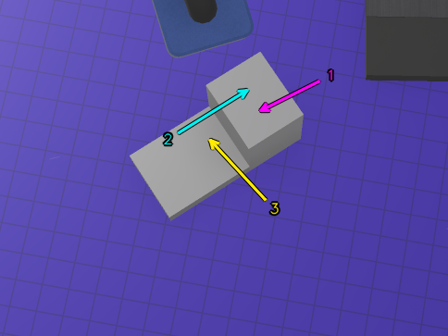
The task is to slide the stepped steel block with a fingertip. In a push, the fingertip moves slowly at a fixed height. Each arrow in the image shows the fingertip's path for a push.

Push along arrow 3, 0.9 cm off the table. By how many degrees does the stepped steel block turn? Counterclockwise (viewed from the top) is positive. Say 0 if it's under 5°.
-24
